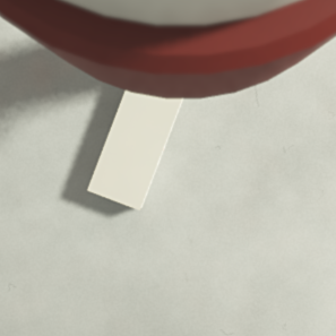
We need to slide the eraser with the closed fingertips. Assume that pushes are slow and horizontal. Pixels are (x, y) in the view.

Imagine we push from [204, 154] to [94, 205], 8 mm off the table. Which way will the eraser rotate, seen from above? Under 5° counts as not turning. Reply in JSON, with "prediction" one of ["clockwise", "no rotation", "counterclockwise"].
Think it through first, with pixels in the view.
In the view, it goes mostly left.
The center of mass is at [139, 135].
The push's line passes below the center of mass.
Pushing left, below the center of mass, turns it clockwise.
Answer: {"prediction": "clockwise"}
